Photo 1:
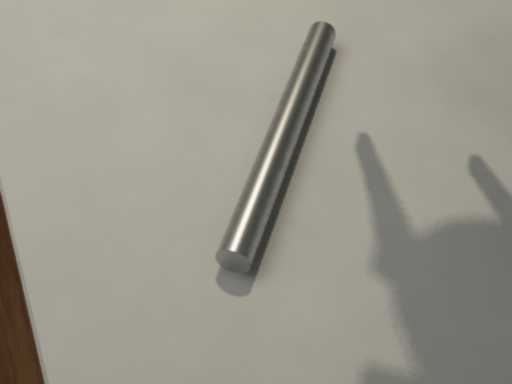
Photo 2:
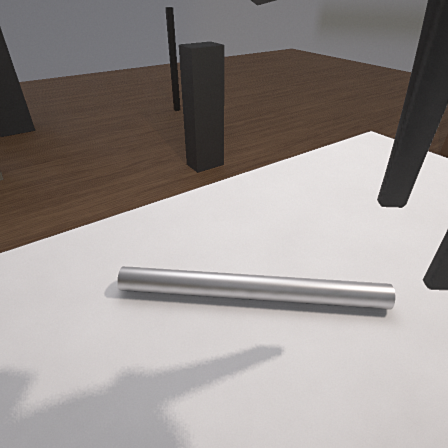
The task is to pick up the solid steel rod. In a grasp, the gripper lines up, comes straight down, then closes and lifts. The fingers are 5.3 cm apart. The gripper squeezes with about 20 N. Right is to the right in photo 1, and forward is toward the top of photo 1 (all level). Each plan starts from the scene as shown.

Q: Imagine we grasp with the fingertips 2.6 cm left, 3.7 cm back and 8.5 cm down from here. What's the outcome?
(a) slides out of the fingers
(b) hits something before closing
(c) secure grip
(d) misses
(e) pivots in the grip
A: b

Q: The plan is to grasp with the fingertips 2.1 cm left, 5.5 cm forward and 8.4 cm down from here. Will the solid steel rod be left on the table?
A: Yes

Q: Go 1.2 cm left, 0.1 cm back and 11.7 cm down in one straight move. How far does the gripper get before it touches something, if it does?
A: About 8.1 cm

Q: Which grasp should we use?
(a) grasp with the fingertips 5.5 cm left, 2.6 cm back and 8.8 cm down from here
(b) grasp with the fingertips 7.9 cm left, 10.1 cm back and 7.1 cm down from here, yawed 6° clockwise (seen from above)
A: (a)

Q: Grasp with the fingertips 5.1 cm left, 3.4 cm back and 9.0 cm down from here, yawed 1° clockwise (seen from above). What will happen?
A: It's held firmly, and lifts cleanly.
